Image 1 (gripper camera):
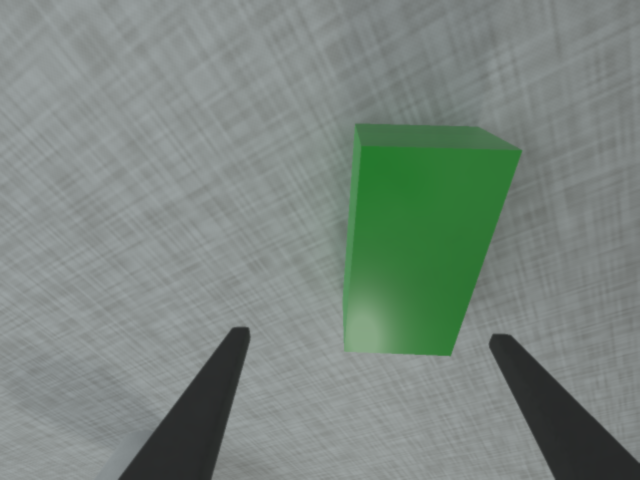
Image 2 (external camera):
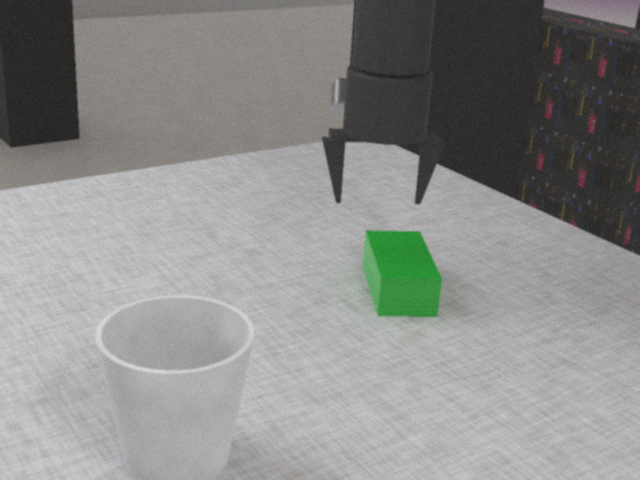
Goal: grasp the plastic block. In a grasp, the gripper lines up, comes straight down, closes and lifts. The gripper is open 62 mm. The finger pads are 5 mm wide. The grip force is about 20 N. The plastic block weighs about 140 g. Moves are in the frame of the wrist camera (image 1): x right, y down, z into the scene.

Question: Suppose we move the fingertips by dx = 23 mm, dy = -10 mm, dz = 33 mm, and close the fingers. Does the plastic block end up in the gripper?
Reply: No

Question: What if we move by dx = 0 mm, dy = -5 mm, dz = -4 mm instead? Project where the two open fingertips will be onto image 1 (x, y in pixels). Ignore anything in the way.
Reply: (246, 318) and (500, 324)

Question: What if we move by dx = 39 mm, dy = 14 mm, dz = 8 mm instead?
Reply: (390, 373) and (611, 380)

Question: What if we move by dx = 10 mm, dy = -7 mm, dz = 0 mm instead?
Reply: (288, 306) and (530, 312)

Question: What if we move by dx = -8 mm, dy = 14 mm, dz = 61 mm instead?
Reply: (262, 323) and (399, 326)
